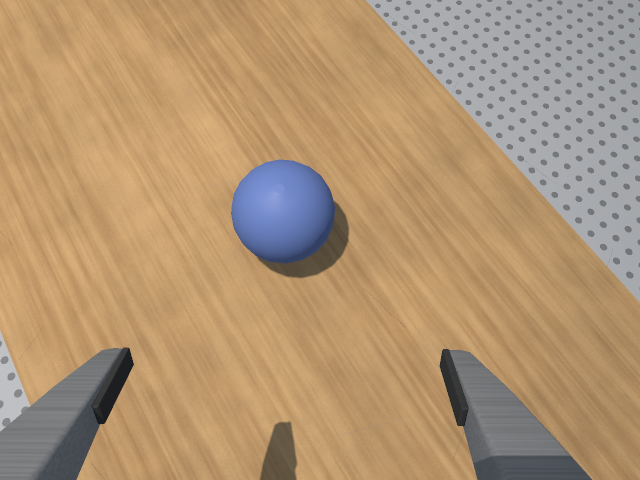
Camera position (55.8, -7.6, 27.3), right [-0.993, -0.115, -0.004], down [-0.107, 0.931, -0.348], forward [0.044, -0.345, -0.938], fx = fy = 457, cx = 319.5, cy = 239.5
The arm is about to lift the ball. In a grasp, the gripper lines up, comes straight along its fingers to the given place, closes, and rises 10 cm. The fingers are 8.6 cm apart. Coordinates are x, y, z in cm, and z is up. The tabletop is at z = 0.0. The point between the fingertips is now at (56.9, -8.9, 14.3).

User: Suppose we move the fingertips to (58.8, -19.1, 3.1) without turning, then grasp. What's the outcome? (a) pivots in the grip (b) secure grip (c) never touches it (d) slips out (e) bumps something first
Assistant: b
